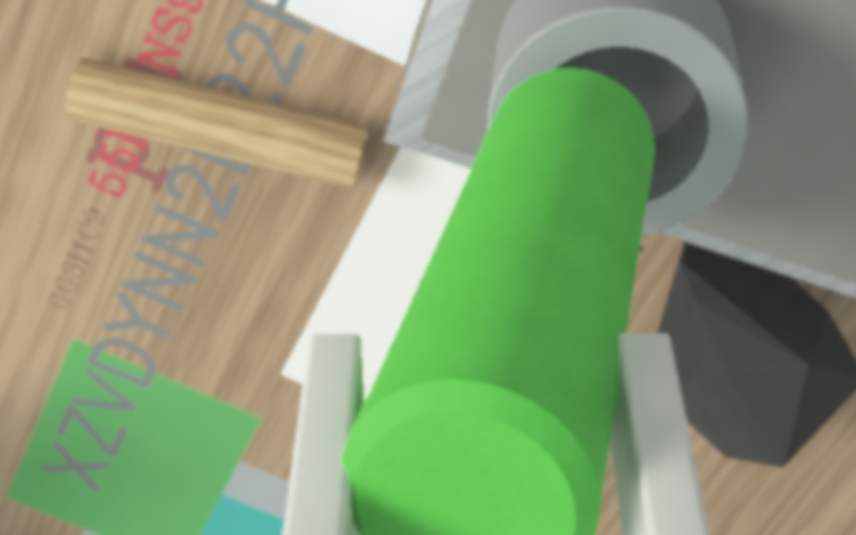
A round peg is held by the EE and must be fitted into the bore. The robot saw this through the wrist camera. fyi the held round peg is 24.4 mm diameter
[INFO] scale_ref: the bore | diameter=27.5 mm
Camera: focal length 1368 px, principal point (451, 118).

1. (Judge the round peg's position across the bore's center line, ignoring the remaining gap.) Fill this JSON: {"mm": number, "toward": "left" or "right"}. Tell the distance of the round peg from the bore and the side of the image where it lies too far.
{"mm": 7, "toward": "left"}
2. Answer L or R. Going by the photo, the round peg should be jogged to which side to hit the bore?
R
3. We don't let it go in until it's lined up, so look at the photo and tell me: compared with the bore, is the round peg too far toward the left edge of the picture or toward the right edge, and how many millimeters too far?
Toward the left edge, 7 mm
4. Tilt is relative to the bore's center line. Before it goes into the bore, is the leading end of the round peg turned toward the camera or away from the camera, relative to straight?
away
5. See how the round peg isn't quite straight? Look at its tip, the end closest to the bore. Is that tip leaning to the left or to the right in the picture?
Right
